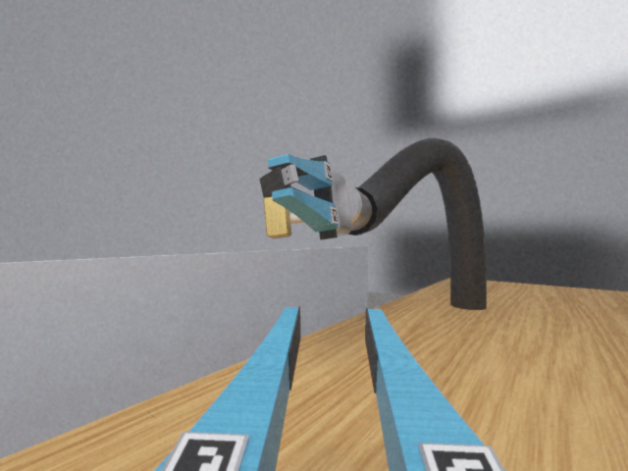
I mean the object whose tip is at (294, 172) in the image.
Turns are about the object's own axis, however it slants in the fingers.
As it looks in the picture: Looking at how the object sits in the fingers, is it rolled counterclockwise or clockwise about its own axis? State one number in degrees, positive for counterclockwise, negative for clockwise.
7
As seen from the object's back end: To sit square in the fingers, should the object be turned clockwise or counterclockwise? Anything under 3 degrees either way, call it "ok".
counterclockwise
